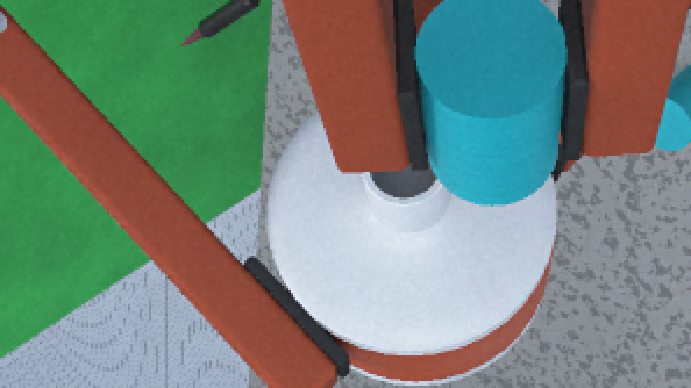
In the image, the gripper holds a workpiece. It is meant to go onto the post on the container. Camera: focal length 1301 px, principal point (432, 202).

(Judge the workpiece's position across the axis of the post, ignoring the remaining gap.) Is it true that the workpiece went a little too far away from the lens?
No
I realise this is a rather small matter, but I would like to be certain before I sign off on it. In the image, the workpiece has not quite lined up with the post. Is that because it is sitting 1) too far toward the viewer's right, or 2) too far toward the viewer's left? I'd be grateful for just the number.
1
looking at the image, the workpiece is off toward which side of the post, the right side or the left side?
the right side
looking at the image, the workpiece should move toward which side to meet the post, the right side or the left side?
the left side
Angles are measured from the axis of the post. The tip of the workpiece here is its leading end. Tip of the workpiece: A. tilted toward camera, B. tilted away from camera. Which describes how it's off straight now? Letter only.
A
